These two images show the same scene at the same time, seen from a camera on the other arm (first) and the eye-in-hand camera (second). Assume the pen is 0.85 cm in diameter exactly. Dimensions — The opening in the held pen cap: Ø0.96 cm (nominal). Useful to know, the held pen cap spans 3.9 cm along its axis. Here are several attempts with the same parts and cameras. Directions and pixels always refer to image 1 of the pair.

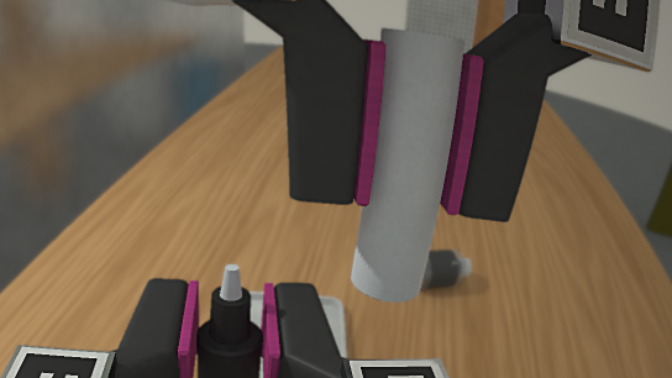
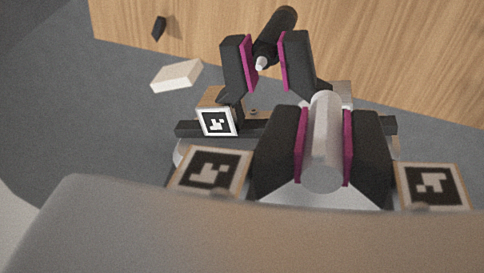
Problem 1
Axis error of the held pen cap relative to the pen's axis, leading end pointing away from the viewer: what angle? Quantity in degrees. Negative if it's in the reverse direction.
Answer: 0.0
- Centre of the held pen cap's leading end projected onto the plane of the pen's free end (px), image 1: (379, 310)
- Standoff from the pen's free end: 5.2 mm

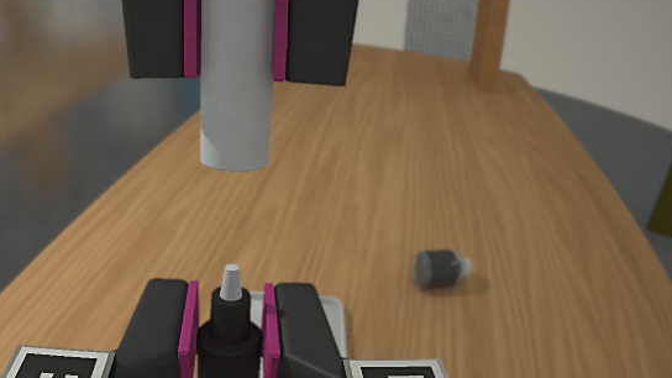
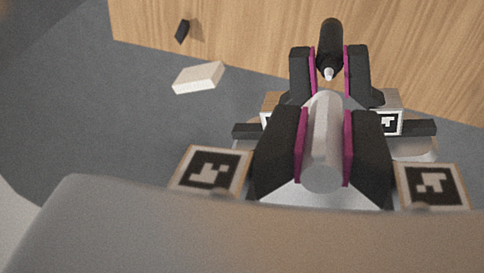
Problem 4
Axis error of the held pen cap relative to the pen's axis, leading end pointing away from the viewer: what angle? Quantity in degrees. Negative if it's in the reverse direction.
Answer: 0.0
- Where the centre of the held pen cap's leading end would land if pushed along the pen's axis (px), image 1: (232, 267)
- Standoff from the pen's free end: 20.1 mm

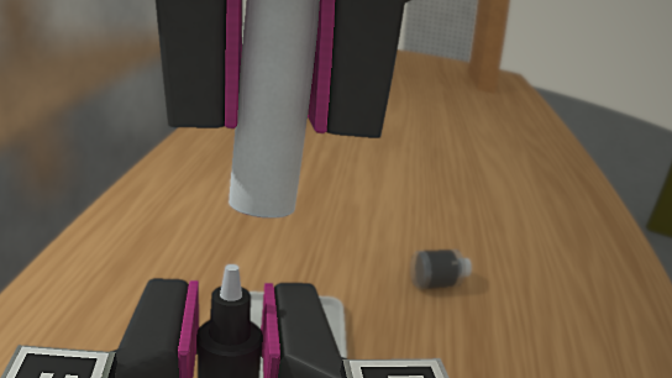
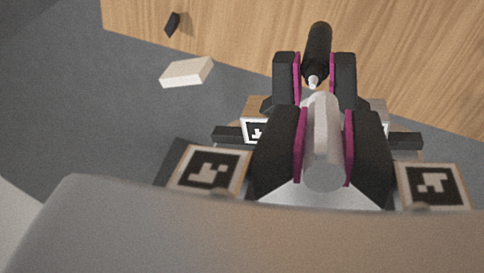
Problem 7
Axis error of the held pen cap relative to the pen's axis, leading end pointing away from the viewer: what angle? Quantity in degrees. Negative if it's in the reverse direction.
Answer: -1.8
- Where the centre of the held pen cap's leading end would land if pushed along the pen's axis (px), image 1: (258, 269)
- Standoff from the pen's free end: 12.4 mm

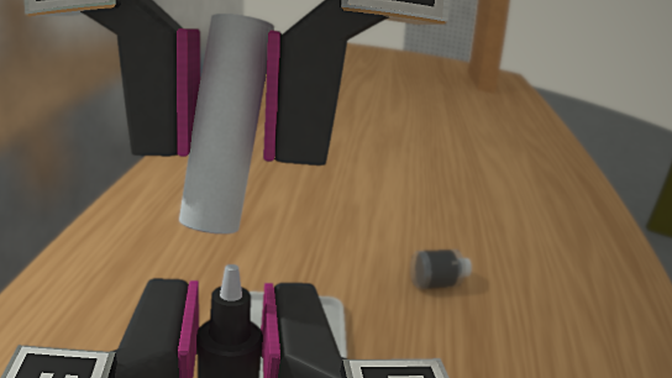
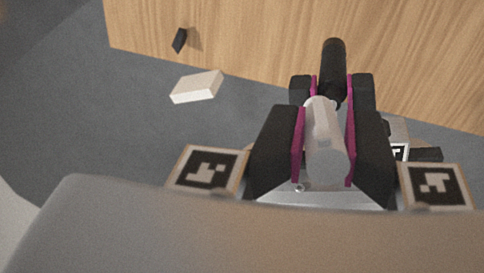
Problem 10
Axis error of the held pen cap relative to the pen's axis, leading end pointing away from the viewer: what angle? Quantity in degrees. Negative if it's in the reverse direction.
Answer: -9.9
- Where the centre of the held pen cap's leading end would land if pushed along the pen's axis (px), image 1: (208, 253)
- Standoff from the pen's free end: 5.9 mm
